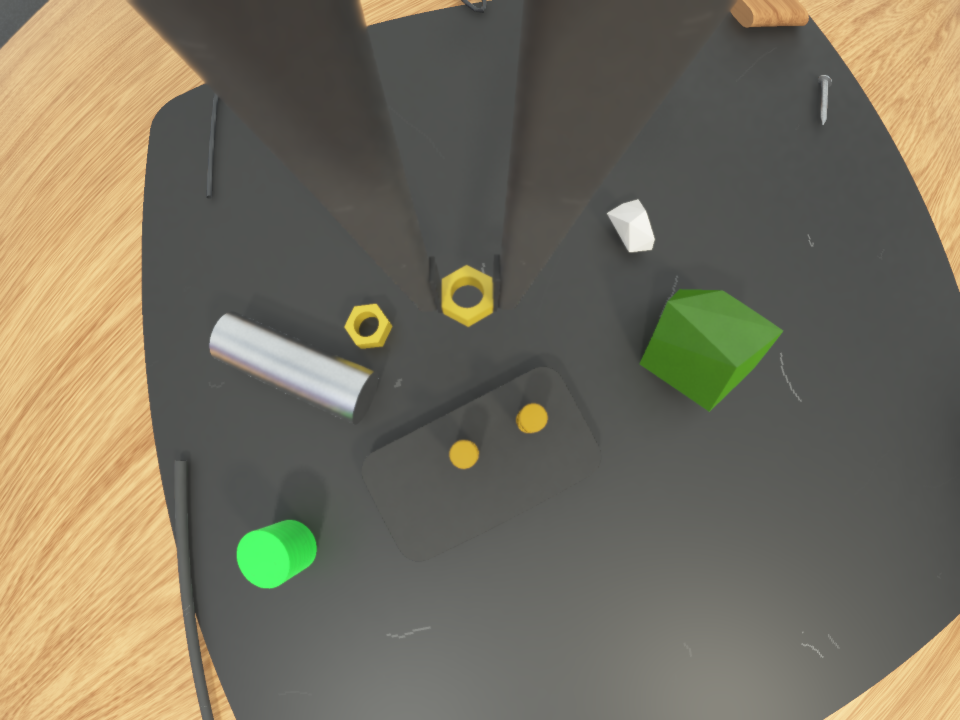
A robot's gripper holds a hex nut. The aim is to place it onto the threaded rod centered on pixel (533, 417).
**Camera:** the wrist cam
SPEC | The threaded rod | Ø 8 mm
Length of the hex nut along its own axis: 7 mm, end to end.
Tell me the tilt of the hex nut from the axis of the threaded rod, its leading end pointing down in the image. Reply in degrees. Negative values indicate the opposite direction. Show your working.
Leading end at (467, 300)
10 mm back along its center line: (466, 288)
If it were straight, that would be at (466, 288)
The difference has a component of 0.2 px up in the image
At about 3.84 px/mm, that's 0.2 / 3.84 = 0.1 mm
Its tail end leans asin(0.1 / 10) = 1° that way, so its leading end points down in the image
=> 1
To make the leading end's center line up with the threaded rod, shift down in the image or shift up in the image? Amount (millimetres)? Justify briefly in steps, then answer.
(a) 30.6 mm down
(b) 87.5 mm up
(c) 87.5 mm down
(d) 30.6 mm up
Leading end at (467, 300), threaded rod at (533, 417)
Gap along the axis ≈ 9.1 mm
Pushed straight on, it lands at (469, 309)
Its miss has a component of 108.7 px up in the image
Scale that way ≈ 3.55 px/mm
Offset = 108.7 / 3.55 = 30.6 mm
=> a
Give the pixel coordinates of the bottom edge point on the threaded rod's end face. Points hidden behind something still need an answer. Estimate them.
(533, 431)
